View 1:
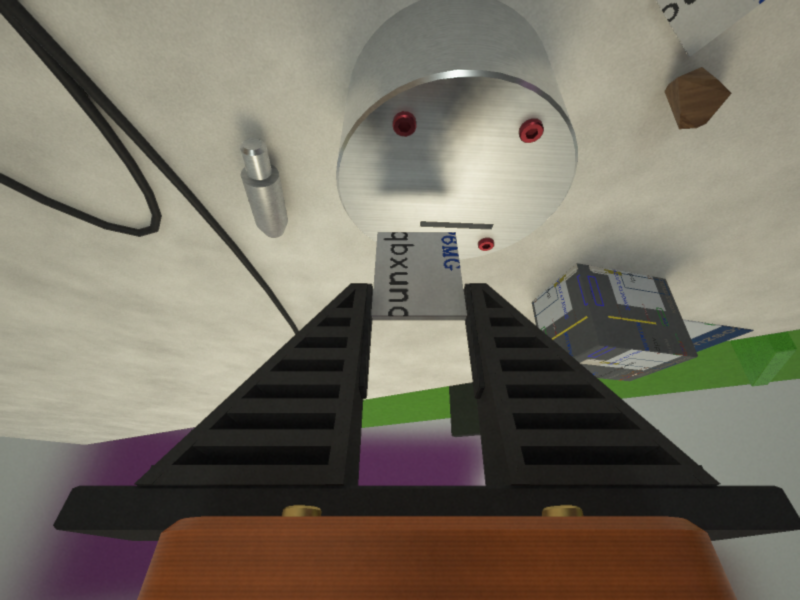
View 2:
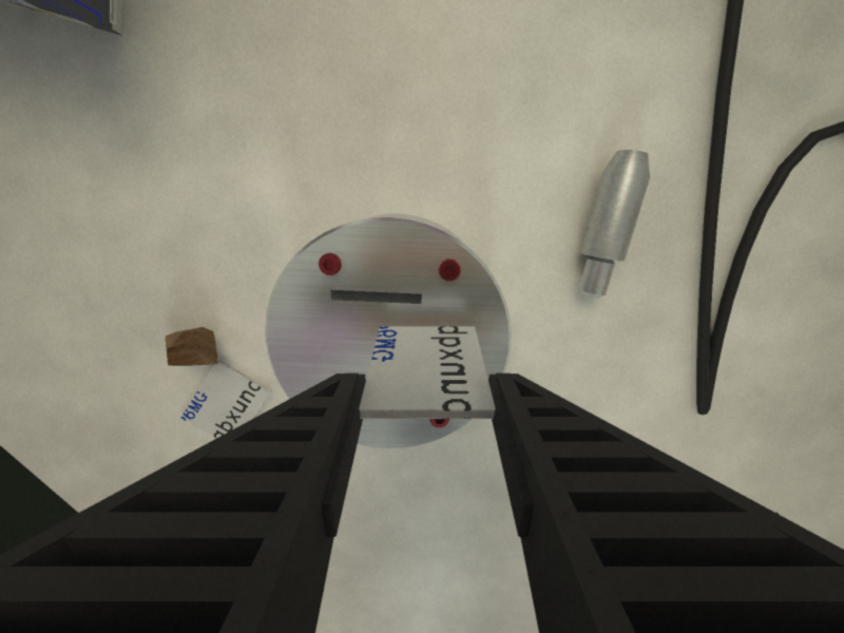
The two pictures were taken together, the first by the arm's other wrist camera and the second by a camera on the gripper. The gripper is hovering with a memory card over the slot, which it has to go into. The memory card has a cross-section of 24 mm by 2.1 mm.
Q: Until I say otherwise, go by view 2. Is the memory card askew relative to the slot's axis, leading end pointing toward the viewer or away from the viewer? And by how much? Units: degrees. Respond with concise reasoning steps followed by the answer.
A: Leading end at [427, 329]
30 mm back along its center line: [427, 407]
If it were straight, that would be at [428, 384]
The difference has a component of 23.3 px away from the viewer
At about 5.03 px/mm, that's 23.3 / 5.03 = 4.6 mm
Its tail end leans asin(4.6 / 30) = 9° that way, so its leading end points toward the viewer
Final answer: 9° toward
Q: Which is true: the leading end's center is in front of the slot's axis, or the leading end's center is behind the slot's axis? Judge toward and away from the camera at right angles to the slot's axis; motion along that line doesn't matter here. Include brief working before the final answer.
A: View 2: leading end at [427, 329], slot at [376, 296]
View 1: leading end at [416, 234], slot at [456, 225]
Let g be the gap along the axis, d the offset away from view 2's camera, and s the offset to the right in view 2
s ≈ 14.8 mm
In view 2 it looks 1.7 mm out along the axis: 0.27 g + 0.93 d - 0.26 s = 1.7
In view 1 it looks 1.3 mm out along the axis: 0.75 g - 0.61 d - 0.25 s = 1.3
Solving: g = 9.3 mm, d = 3.3 mm
Final answer: behind
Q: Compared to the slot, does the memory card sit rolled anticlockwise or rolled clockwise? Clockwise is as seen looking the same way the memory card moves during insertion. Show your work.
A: Across its leading end, its midline runs from [379, 329] to [474, 329]
Matched to the slot, that would run from [379, 327] to [474, 332]
So it's rolled about 3° anticlockwise
Final answer: anticlockwise
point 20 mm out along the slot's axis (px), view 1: [460, 274]
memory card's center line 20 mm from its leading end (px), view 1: [417, 282]
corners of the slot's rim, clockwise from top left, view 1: [420, 221], [493, 224], [491, 229], [419, 226]
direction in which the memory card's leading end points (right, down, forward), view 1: [0.00, -0.78, 0.62]
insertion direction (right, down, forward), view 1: [0.01, -0.87, 0.49]
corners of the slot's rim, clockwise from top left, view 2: [330, 289], [421, 294], [421, 304], [330, 299]
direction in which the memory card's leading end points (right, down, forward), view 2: [0.00, -0.44, 0.90]
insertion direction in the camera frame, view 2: [-0.01, -0.29, 0.96]
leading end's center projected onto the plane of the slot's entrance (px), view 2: [426, 319]
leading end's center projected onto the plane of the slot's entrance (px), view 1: [416, 211]
